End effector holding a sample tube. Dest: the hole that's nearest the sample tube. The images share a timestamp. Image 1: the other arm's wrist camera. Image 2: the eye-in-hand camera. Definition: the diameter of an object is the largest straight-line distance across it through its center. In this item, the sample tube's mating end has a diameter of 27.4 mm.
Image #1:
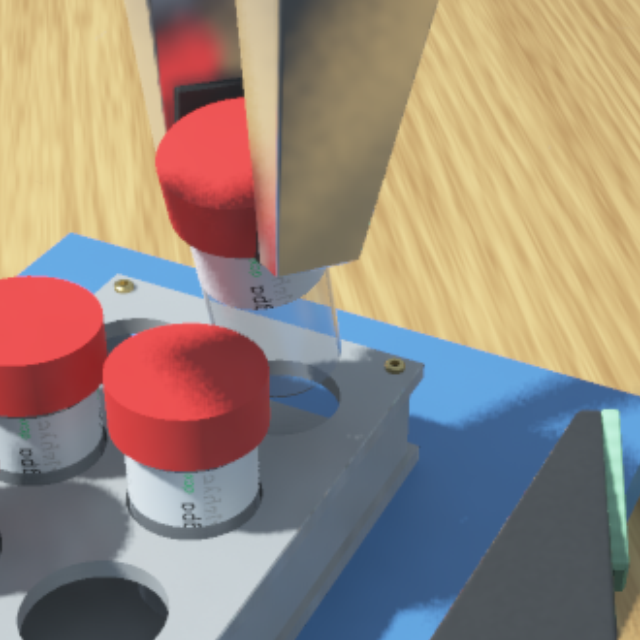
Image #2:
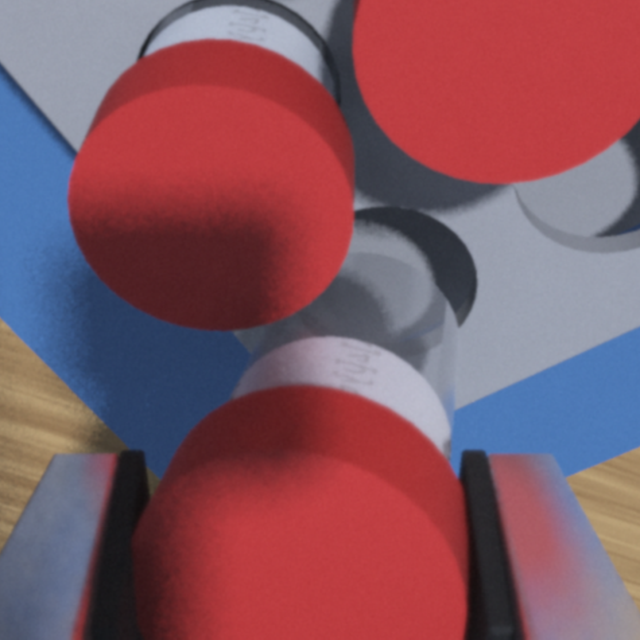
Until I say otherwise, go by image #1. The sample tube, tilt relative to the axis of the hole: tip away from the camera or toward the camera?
away

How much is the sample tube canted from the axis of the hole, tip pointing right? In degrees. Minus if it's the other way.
7

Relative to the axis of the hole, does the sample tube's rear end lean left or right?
left

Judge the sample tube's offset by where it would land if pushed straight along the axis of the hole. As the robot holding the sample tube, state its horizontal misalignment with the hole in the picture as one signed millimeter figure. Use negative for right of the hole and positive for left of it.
-0.8 mm

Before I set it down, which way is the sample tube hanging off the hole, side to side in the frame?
Right

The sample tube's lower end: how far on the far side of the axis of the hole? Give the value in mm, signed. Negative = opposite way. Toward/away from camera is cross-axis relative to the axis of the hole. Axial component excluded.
-2.9
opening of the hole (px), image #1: x=278, y=396
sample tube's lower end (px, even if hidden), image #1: x=281, y=354
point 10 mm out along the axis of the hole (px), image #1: x=278, y=361
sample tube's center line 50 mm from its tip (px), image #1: x=247, y=188
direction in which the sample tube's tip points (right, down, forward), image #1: [0.03, 0.62, 0.78]
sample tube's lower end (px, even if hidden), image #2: x=364, y=338
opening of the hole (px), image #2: x=383, y=286
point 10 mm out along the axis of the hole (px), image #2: x=384, y=325
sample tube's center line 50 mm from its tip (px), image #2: x=308, y=541
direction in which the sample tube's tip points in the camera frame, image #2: [0.16, -0.37, 0.91]
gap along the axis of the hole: 14.2 mm
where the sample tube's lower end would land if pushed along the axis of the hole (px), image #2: x=364, y=282
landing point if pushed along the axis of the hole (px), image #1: x=282, y=404
